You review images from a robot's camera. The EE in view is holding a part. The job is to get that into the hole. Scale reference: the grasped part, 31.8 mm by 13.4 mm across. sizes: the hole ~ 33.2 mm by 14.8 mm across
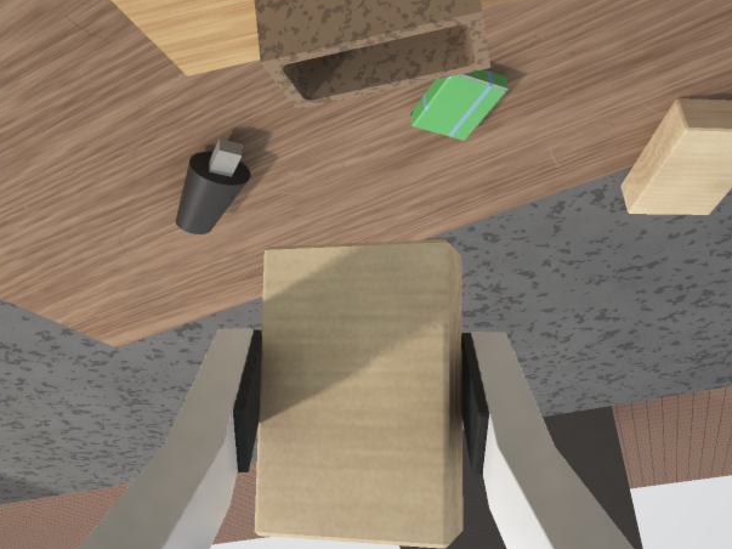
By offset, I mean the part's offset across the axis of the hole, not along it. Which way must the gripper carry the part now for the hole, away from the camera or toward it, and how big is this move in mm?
Toward the camera, 1.3 mm.
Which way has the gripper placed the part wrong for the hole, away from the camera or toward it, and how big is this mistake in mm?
Away from the camera, 1.3 mm.
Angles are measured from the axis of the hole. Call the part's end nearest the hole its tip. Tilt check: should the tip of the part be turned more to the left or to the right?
left
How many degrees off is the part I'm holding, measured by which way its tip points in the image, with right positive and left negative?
8°
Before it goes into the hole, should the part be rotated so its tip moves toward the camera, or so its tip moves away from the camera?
It should be rotated so its tip moves away from the camera.
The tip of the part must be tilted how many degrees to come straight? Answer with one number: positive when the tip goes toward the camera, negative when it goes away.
-4°
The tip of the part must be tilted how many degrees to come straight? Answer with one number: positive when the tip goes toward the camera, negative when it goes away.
-4°
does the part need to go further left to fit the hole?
no
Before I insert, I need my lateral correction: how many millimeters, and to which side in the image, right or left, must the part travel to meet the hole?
7.1 mm, right
